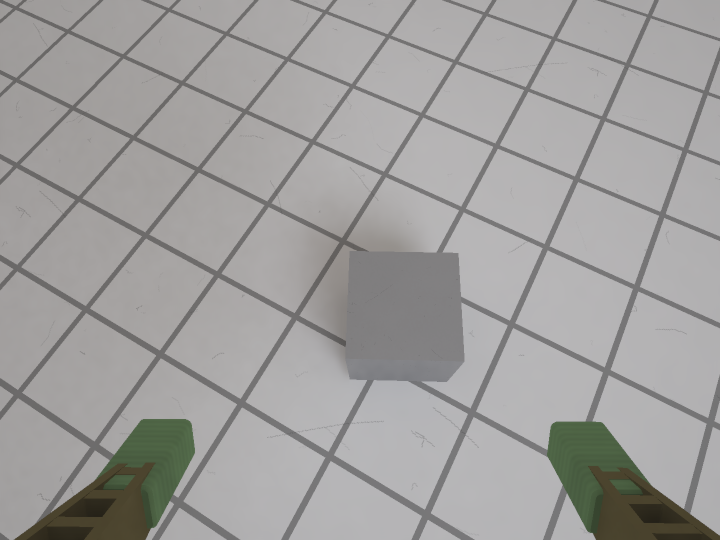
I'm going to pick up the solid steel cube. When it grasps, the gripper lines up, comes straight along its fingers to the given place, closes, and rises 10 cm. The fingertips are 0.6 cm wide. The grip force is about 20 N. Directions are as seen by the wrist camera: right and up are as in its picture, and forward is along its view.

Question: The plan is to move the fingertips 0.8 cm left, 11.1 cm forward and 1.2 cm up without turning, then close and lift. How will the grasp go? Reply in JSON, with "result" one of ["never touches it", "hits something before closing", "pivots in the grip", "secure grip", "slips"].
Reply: {"result": "hits something before closing"}

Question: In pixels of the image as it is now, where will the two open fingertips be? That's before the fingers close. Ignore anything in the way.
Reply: [265, 318] and [426, 319]

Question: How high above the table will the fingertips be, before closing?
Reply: 1.8 cm
